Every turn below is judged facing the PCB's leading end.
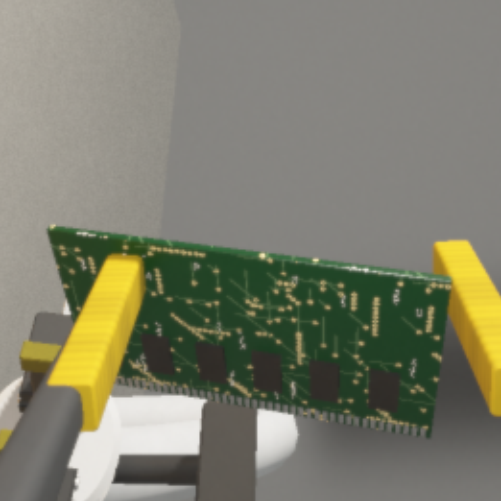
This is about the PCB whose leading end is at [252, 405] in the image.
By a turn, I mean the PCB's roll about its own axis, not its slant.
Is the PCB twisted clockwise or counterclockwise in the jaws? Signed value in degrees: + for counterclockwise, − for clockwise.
12
